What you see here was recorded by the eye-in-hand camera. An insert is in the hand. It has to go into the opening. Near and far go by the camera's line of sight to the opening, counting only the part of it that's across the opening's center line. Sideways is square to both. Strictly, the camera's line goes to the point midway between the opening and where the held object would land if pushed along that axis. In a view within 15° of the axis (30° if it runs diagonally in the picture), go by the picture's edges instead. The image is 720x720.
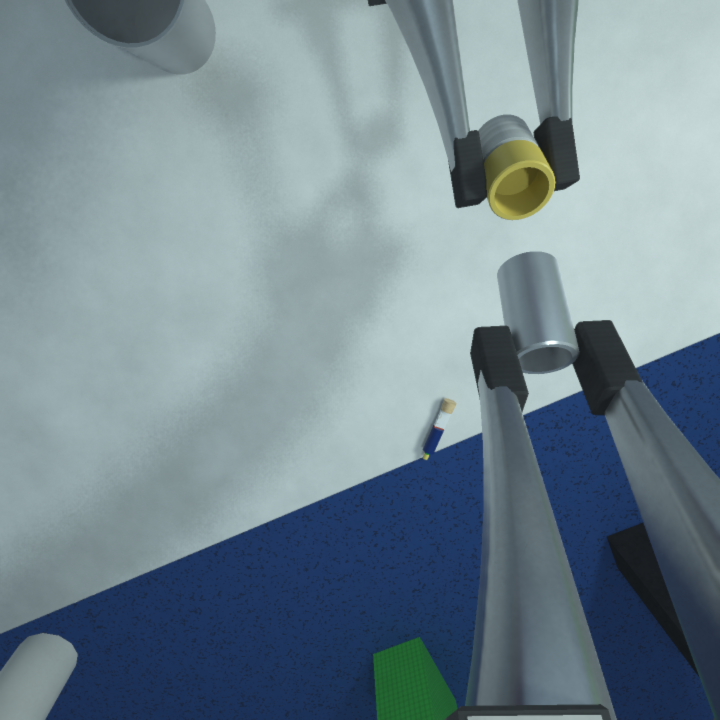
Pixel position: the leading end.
(527, 271)
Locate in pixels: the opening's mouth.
(521, 192)
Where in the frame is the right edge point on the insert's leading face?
(557, 261)
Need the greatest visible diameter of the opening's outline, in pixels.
58 px
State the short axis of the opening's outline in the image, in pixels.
44 px
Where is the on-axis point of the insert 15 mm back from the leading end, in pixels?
(536, 320)
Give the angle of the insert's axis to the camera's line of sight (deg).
51.9 deg
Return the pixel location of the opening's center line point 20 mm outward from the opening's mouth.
(539, 232)
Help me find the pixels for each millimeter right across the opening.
3.8
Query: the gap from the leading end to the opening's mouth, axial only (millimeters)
30.4 mm
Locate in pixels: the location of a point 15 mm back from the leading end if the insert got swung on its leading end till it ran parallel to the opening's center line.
(542, 312)
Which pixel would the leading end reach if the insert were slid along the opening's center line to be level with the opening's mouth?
(502, 206)
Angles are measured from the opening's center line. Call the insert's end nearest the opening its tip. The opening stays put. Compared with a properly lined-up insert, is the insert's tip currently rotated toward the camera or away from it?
The tip is rotated 8.3° toward the camera.
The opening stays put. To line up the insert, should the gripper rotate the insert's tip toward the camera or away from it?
Rotate the tip 8.3° away from the camera.
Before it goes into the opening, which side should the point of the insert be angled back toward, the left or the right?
It should be angled back toward the left.
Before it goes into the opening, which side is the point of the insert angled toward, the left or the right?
It's angled toward the right.
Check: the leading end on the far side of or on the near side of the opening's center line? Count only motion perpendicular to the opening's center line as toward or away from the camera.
Far side
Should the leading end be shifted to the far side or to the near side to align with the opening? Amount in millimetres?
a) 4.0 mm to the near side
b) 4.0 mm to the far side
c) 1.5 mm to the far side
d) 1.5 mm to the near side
d
